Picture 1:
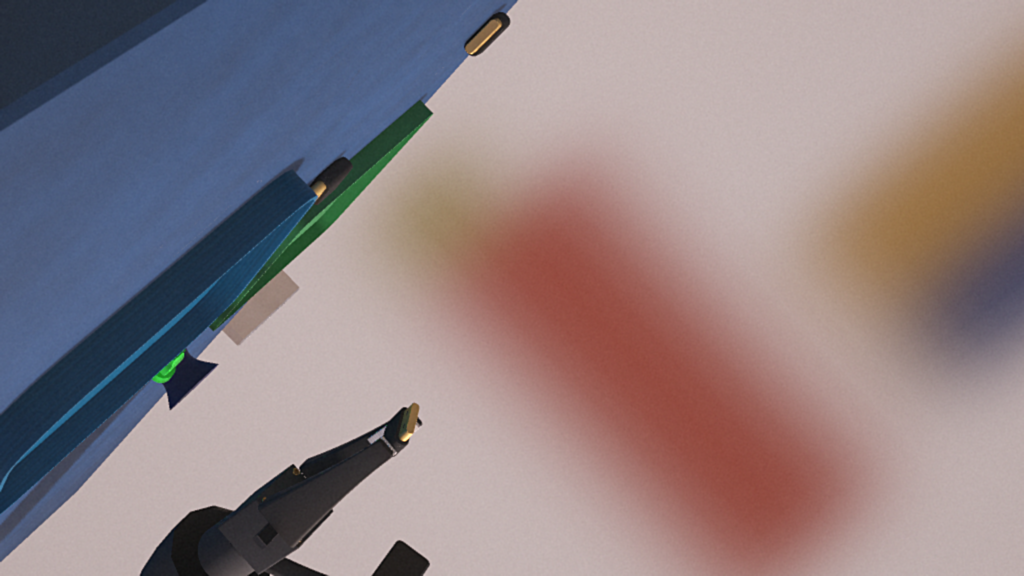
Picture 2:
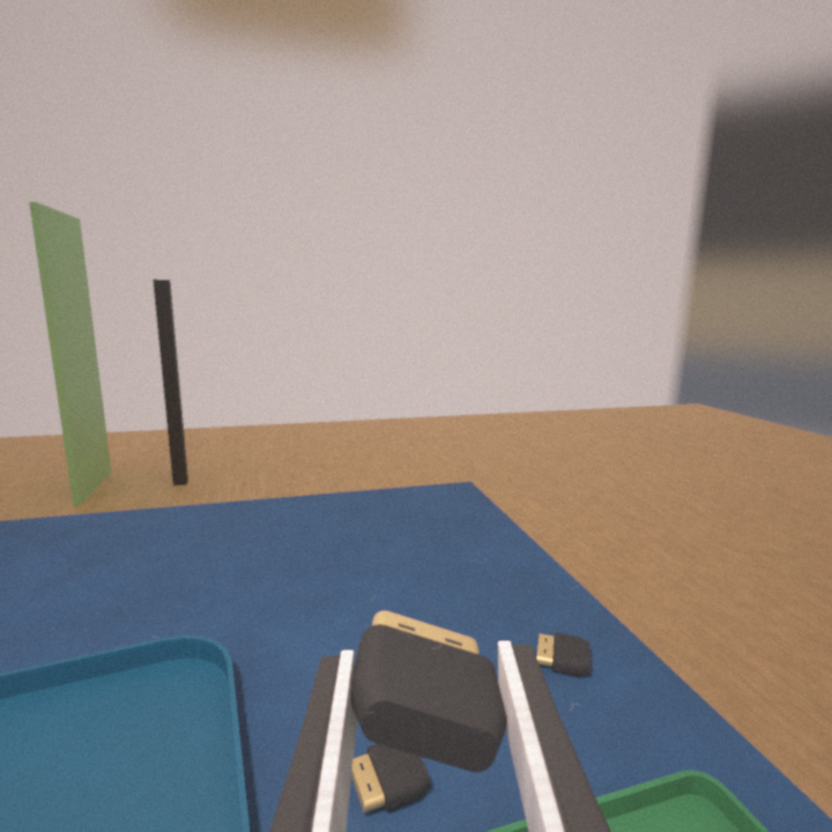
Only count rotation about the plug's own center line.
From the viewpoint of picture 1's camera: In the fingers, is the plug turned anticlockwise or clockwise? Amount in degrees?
22° anticlockwise

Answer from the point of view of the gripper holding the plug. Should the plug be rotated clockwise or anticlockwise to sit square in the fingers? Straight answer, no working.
anticlockwise

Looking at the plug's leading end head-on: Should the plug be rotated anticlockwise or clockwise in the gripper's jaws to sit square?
clockwise
